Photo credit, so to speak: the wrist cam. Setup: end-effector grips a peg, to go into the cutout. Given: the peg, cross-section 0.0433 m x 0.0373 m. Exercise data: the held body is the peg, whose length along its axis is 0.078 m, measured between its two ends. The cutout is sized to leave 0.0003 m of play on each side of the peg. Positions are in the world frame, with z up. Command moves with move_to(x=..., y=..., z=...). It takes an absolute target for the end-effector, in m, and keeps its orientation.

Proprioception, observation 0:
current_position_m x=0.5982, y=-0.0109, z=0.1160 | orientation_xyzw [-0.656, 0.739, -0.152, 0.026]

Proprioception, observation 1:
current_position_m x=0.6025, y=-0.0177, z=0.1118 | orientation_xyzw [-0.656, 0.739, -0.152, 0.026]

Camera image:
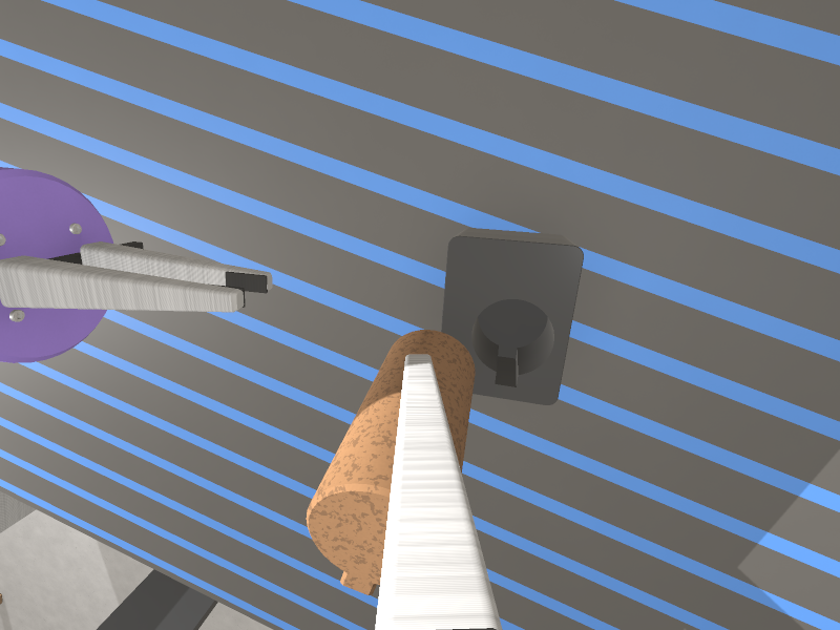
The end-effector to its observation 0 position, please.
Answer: move_to(x=0.5982, y=-0.0109, z=0.1160)
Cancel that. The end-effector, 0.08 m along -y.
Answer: move_to(x=0.6025, y=-0.0977, z=0.1118)
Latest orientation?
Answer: [-0.656, 0.739, -0.152, 0.026]
